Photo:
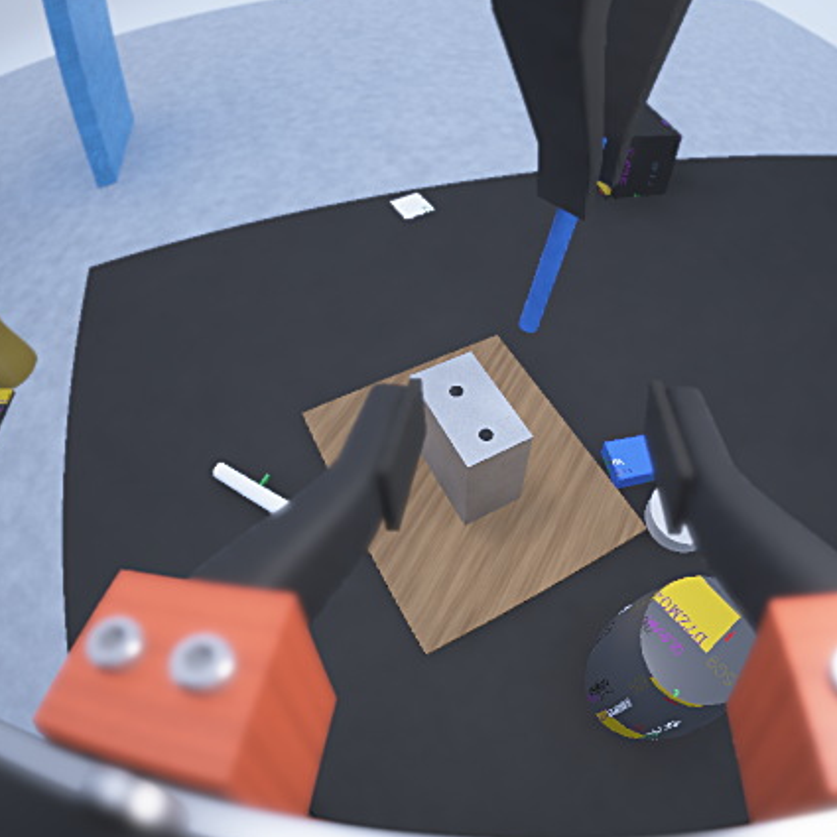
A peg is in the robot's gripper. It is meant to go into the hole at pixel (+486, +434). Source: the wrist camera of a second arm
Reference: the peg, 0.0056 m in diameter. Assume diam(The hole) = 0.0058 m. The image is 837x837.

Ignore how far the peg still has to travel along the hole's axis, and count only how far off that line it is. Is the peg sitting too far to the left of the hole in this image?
No

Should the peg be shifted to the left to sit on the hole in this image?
Yes

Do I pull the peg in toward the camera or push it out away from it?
Push it out away from the camera, 4.0 mm.

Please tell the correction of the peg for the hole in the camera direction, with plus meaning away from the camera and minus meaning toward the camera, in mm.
+4.0 mm

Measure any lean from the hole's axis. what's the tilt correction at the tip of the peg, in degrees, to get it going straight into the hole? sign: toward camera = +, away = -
-8°

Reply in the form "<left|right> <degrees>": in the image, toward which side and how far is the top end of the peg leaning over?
right 9

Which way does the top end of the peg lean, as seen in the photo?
Right

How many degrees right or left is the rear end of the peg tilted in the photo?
9° right.
